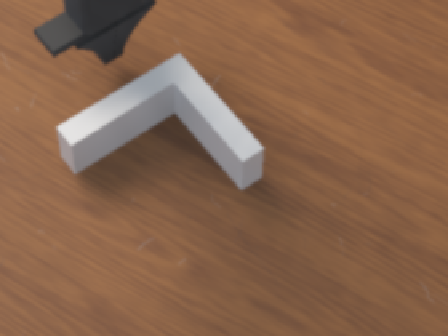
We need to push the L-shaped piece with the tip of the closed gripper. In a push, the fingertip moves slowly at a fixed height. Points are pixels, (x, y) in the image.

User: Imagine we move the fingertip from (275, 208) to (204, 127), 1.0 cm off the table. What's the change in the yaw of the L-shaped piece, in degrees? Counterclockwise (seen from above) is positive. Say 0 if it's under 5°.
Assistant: 13
